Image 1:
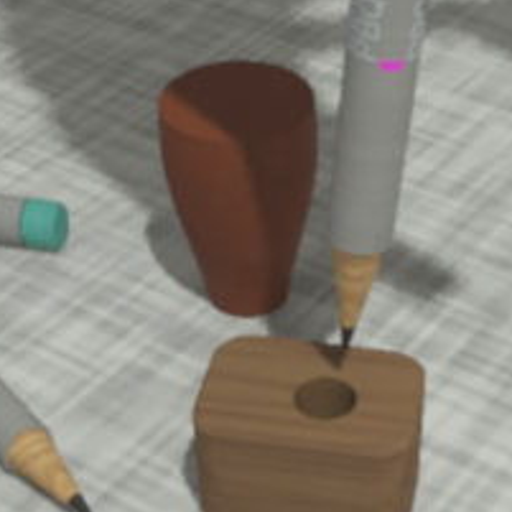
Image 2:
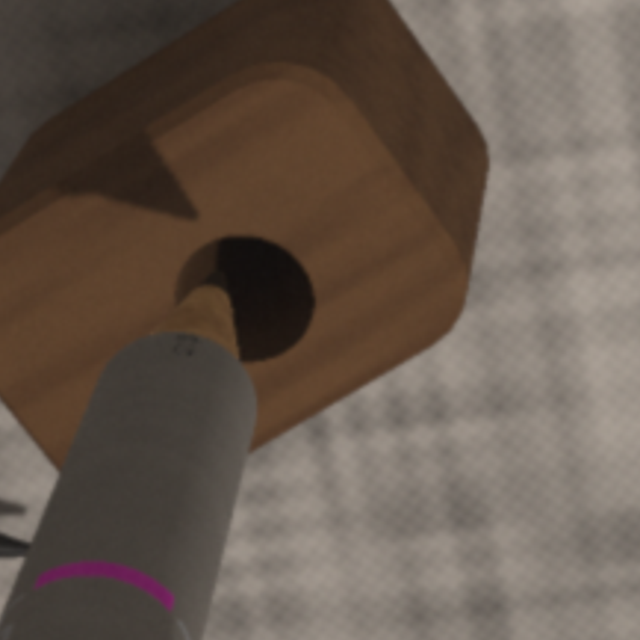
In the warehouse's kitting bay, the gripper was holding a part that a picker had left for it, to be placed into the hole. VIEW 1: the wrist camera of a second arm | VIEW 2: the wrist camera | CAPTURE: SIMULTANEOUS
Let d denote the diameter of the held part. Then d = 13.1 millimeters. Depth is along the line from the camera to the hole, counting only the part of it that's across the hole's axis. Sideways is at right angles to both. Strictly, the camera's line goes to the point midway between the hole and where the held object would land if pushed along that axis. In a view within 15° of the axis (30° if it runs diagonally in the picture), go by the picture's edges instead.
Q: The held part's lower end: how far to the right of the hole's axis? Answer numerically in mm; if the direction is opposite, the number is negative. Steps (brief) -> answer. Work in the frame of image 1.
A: Leading end at (345, 348), hole at (325, 398)
Gap along the axis ≈ 9.1 mm
Pushed straight in, it lands at (344, 381)
Its miss has a component of 19.6 px to the right
Scale that way ≈ 4.67 px/mm
Offset = 19.6 / 4.67 = 4.2 mm
Answer: 4.2

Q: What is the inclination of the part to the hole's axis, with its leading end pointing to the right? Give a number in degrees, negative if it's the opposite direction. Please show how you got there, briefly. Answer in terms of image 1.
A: Leading end at (345, 348)
50 mm back along its center line: (373, 129)
If it were straight, that would be at (347, 129)
The difference has a component of 25.9 px to the right
At about 5.54 px/mm, that's 25.9 / 5.54 = 4.7 mm
Its back end leans asin(4.7 / 50) = 5° that way, so its leading end points to the left
Answer: -5

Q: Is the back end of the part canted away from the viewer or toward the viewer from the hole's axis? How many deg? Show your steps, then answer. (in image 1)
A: Leading end at (345, 348)
50 mm back along its center line: (373, 129)
If it were straight, that would be at (347, 129)
The difference has a component of 1.3 px away from the viewer
At about 2.97 px/mm, that's 1.3 / 2.97 = 0.4 mm
Its back end leans asin(0.4 / 50) = 0° that way
Answer: 0°

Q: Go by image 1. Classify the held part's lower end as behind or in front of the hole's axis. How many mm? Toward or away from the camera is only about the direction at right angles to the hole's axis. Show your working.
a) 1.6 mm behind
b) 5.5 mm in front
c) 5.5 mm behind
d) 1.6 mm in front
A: Image 1: leading end at (345, 348), hole at (325, 398)
Image 2: leading end at (217, 277), hole at (244, 299)
Let g be the gap along the axis, d the offset away from image 1's camera, and s the offset to the right in image 1
s ≈ 4.2 mm
In image 1 it looks 10.4 mm out along the axis: 0.75 g + 0.66 d - 0.01 s = 10.4
In image 2 it looks -3.1 mm across the axis (right is positive): -0.9 d + 0.43 s = -3.1
Solving: g = 9.1 mm, d = 5.5 mm
Answer: c
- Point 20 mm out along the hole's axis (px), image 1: (324, 322)
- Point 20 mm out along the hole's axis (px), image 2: (206, 401)
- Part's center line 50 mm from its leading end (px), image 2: (130, 543)
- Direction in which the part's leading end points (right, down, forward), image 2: [-0.06, -0.23, 0.97]
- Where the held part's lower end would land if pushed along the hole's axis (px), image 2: (235, 234)
